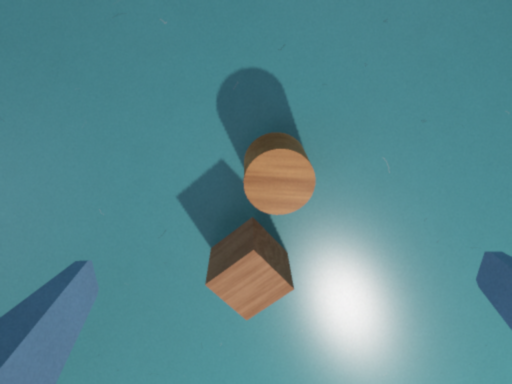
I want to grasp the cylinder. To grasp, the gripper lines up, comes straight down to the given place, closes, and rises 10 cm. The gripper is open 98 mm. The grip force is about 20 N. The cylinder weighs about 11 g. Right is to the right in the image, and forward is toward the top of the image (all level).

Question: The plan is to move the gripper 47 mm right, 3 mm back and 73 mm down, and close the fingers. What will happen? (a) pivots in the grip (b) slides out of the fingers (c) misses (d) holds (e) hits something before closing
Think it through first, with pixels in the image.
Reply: Open fingertips: (265, 172) and (482, 169)
Their height above the table: 18 mm
Way in: a finger hits the cylinder at (266, 187).
Answer: e
